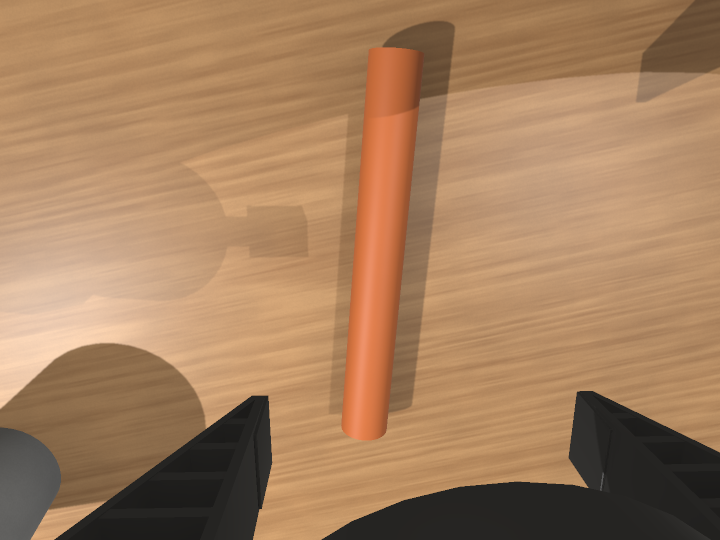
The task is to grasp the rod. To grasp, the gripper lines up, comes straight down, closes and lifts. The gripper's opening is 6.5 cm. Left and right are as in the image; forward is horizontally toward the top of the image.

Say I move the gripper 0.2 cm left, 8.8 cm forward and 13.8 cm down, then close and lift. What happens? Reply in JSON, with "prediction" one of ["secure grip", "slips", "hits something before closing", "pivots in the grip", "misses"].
{"prediction": "secure grip"}

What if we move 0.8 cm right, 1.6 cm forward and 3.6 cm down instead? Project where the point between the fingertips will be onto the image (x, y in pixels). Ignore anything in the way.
(433, 301)

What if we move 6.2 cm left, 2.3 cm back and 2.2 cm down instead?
(177, 459)

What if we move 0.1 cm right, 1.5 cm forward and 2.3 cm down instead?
(413, 320)
